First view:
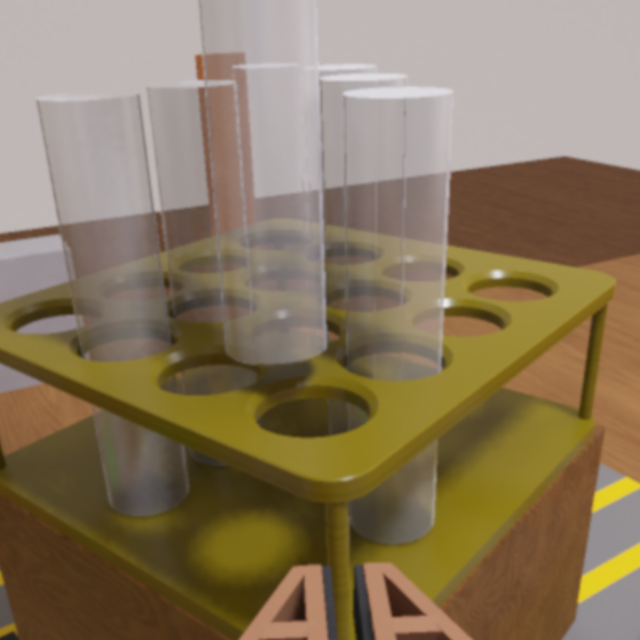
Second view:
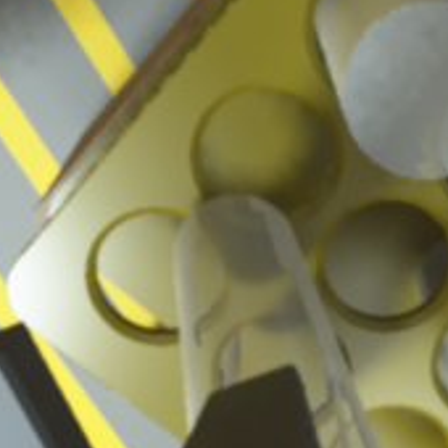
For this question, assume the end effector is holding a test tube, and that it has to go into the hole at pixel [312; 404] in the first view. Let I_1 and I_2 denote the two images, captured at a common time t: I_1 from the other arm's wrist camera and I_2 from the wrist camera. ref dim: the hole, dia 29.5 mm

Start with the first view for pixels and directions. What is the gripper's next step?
Tilt the test tube's tail end 6° nearer to the camera, pivoting on its tip. Shift the test tube 8.5 mm to the right and 17.4 mm nearer to the camera. Then guide it straight in.
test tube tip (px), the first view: [276, 350]
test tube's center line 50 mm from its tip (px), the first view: [265, 155]
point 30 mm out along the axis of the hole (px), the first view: [307, 290]
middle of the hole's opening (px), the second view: [159, 278]
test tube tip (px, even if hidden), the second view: [235, 253]
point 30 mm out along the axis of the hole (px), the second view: [147, 329]
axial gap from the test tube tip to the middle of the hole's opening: 7.4 mm
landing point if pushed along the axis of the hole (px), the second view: [235, 242]
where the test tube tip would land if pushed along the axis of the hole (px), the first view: [278, 376]
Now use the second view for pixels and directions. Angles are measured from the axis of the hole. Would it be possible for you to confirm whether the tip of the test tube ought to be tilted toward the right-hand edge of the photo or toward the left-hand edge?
It ought to be tilted toward the right-hand edge.
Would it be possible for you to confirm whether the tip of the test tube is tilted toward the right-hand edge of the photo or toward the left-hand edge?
It is tilted toward the left-hand edge.
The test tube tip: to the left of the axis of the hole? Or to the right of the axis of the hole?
right
